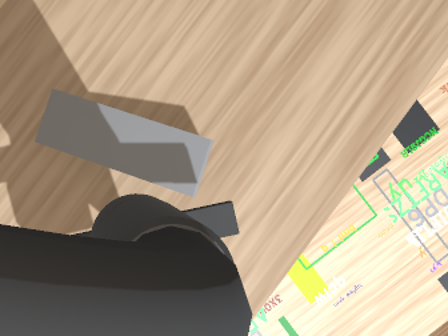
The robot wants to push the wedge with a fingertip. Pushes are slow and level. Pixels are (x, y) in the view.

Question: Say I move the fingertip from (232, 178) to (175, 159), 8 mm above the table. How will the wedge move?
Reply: It slides along with almost no turn.
